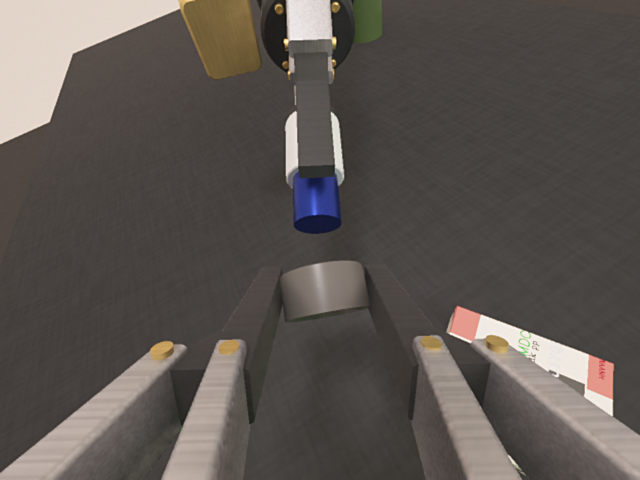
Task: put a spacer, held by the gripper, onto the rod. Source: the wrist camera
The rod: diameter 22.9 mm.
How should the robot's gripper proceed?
Tilt the spacer's tail end 7° left, pivoting on its leading end. Shift the spacer 6.3 mm farther from the camera. Then slide it straight on.

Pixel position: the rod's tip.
(317, 225)

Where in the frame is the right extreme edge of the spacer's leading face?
(361, 265)

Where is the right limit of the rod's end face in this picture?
(341, 223)

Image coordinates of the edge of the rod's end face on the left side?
(293, 226)

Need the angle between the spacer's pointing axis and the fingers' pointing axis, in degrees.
55

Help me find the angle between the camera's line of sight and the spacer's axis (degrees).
78

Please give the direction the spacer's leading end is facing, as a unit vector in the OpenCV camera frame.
[-0.17, -0.93, 0.33]

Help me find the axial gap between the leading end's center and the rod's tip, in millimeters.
24.8

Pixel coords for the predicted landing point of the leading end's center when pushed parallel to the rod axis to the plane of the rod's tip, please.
(317, 219)

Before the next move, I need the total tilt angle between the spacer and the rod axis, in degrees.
7
